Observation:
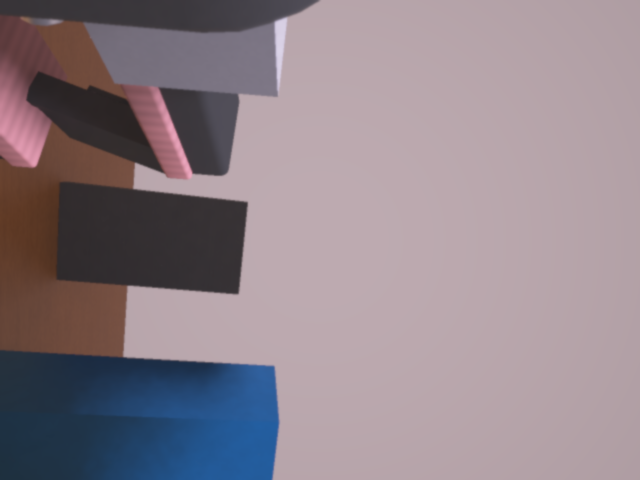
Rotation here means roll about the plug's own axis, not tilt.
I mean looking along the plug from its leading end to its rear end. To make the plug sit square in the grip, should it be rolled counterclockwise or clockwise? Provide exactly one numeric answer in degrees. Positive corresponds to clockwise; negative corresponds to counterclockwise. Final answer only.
+16

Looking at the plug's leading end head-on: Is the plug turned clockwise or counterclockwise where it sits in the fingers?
Counterclockwise

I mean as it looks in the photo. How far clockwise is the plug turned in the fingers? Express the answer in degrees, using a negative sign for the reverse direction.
+16

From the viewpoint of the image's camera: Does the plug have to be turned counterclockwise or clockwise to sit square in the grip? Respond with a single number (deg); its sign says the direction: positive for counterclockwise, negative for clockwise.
+16
